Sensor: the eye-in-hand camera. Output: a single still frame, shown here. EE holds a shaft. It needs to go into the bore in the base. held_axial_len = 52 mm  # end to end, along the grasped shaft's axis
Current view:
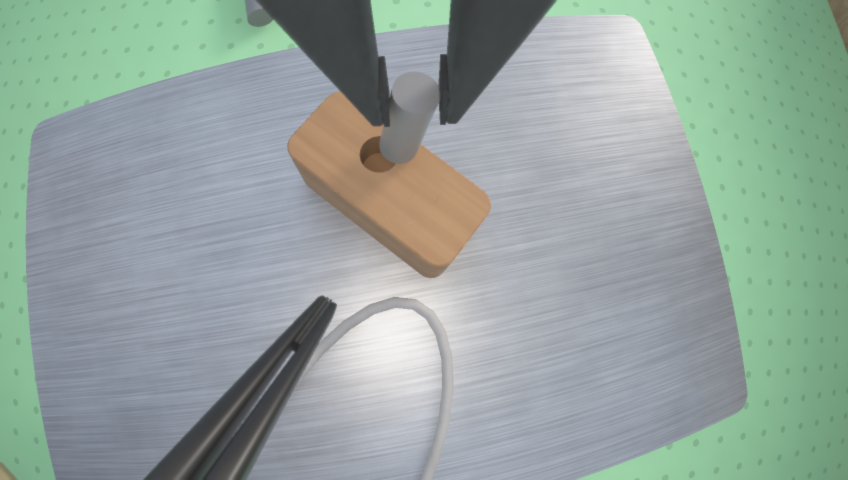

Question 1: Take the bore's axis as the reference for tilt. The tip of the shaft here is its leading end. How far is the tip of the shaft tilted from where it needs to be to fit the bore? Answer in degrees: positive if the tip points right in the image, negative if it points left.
-7°
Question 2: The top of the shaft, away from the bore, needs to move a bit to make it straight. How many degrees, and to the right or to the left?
7° to the left
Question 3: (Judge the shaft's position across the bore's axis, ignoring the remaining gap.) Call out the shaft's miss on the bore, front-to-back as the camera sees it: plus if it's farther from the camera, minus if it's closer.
+3.2 mm
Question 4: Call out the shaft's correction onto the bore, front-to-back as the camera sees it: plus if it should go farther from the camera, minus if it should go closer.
-3.2 mm
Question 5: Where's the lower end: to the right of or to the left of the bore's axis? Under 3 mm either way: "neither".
right
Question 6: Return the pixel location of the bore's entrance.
(379, 154)
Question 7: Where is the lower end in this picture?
(398, 145)
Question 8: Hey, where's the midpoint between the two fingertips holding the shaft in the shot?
(414, 108)
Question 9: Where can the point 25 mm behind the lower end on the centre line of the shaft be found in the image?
(406, 122)
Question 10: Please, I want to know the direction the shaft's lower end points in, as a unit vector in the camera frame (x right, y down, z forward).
[-0.17, 0.22, 0.96]
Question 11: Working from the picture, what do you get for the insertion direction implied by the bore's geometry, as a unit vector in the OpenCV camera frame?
[-0.06, 0.20, 0.98]
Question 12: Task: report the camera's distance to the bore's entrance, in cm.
22.9 cm
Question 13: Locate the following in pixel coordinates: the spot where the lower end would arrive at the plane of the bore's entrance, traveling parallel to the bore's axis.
(398, 147)
